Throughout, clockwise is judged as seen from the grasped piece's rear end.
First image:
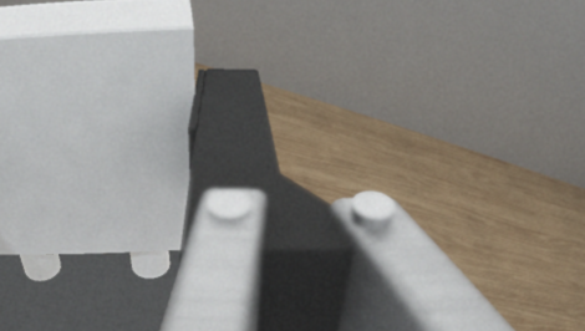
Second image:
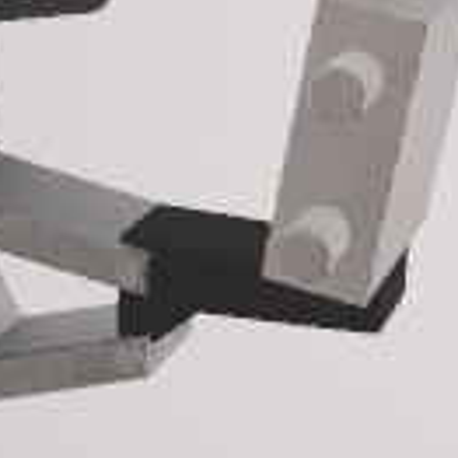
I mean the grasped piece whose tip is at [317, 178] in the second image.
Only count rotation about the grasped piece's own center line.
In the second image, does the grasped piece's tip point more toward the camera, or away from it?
Toward
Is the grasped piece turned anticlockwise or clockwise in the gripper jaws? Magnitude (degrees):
Anticlockwise, 7°
